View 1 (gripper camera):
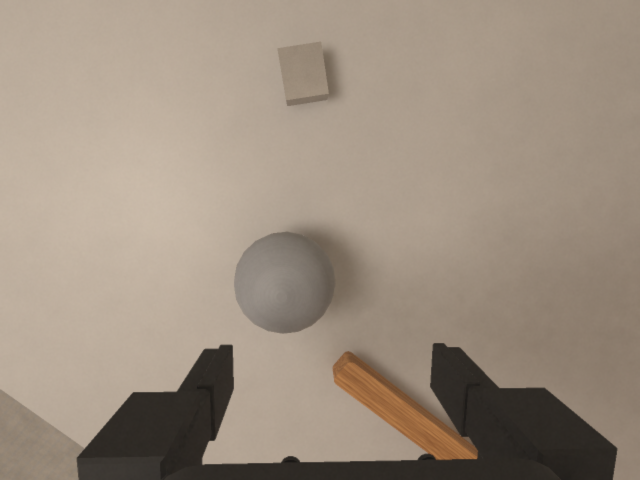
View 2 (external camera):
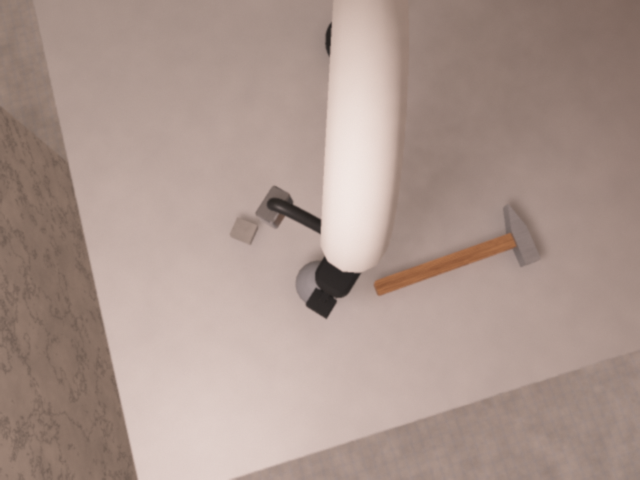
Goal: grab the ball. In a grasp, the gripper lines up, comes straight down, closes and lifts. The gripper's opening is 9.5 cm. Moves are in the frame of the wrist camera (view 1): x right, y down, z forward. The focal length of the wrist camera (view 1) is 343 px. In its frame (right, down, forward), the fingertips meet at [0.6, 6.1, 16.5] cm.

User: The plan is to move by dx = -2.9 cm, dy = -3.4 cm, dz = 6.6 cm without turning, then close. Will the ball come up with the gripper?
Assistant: Yes.

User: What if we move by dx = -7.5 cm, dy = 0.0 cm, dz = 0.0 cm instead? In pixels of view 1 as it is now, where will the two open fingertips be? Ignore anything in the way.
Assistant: [76, 367] and [277, 365]

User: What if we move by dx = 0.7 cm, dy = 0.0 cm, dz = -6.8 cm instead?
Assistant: [196, 457] and [530, 451]

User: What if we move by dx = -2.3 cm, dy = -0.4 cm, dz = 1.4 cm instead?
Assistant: [195, 348] and [378, 347]

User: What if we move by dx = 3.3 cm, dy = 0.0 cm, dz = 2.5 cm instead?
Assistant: [305, 350] and [475, 348]

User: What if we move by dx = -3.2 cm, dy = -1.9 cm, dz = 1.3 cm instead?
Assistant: [177, 320] and [361, 320]

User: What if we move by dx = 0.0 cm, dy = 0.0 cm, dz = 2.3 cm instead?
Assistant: [244, 351] and [417, 350]

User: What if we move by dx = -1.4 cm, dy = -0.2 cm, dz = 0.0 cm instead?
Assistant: [204, 363] and [402, 362]

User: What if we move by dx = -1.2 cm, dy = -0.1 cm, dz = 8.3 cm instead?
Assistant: [245, 323] and [377, 322]
